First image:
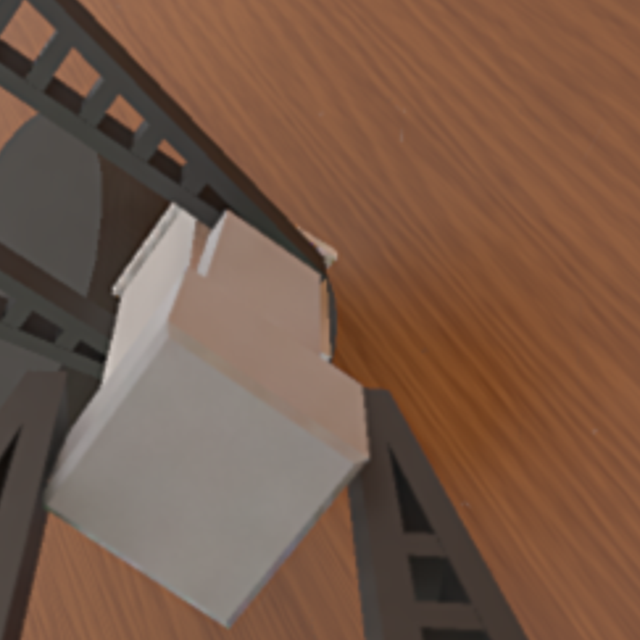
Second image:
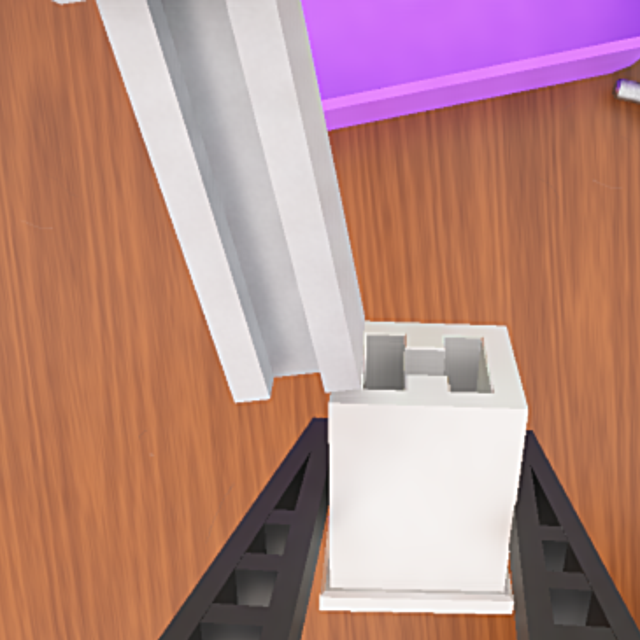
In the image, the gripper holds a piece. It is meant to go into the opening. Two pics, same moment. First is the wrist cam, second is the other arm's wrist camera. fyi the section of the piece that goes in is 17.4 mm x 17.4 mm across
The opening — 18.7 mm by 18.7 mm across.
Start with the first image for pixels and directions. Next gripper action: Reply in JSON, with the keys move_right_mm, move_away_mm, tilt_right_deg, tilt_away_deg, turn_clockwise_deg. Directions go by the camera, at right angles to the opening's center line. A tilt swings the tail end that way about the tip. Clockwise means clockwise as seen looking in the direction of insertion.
{"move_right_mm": -3.3, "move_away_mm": 18.9, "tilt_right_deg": 3, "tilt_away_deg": 13, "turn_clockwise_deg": -1}
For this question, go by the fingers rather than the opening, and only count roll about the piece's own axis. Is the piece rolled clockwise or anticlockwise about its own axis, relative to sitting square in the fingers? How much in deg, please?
Clockwise, 32°
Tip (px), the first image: x=241, y=286
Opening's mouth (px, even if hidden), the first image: x=213, y=375
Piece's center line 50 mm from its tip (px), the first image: x=217, y=398
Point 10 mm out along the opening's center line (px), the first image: x=210, y=409
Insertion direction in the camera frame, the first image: [0.06, -0.54, 0.84]
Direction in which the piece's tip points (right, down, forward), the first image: [0.08, -0.33, 0.94]
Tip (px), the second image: x=303, y=358
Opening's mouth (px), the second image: x=426, y=360
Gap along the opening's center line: 3.0 mm
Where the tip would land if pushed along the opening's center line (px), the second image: x=303, y=376
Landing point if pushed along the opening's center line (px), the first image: x=241, y=277
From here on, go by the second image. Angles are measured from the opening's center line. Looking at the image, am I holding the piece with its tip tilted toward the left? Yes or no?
No
